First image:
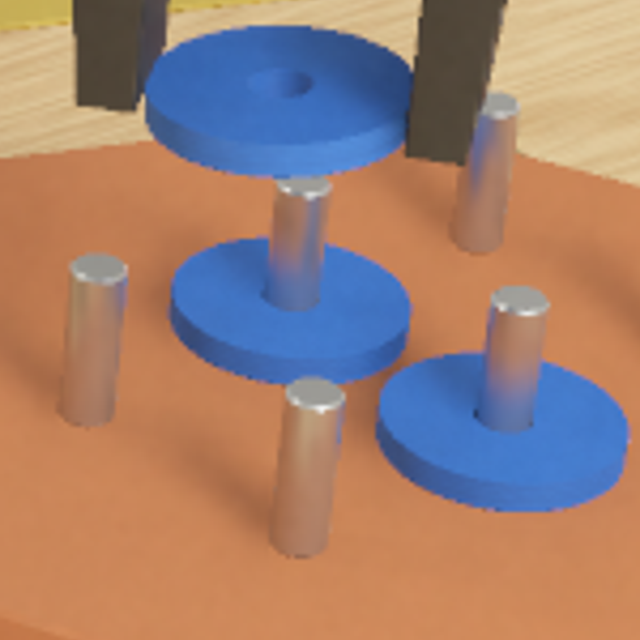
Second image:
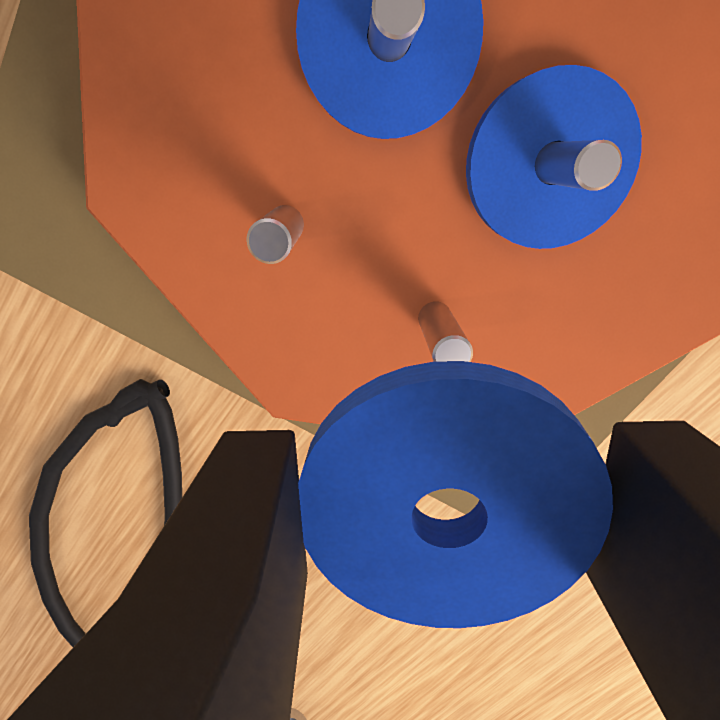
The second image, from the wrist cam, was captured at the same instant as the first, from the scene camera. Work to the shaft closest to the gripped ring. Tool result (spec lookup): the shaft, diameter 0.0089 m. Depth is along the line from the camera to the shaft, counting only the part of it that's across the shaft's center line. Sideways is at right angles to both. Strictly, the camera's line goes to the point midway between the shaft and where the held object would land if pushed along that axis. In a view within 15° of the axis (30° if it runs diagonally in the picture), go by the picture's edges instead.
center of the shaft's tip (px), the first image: [315, 391]
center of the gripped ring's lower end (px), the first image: [280, 116]
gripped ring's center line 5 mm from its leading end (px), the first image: [280, 85]
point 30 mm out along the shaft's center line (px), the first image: [336, 212]
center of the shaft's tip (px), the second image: [453, 355]
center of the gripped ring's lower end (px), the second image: [445, 491]
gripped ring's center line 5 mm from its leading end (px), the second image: [449, 517]
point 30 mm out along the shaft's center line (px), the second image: [488, 427]
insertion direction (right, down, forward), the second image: [-0.01, -0.40, 0.92]
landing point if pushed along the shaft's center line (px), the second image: [410, 360]
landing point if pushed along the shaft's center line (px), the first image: [251, 383]
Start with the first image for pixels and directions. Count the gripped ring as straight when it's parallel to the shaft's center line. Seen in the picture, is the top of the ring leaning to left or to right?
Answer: left
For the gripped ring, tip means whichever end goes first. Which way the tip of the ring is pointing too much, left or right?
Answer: It points too much to the right.
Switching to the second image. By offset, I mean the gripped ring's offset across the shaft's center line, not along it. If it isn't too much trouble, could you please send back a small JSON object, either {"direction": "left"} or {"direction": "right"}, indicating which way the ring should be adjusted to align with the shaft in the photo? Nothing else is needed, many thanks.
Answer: {"direction": "right"}
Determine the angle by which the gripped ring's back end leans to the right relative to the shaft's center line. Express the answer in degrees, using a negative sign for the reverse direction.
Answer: -4.5
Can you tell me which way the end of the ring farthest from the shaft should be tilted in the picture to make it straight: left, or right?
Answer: Right
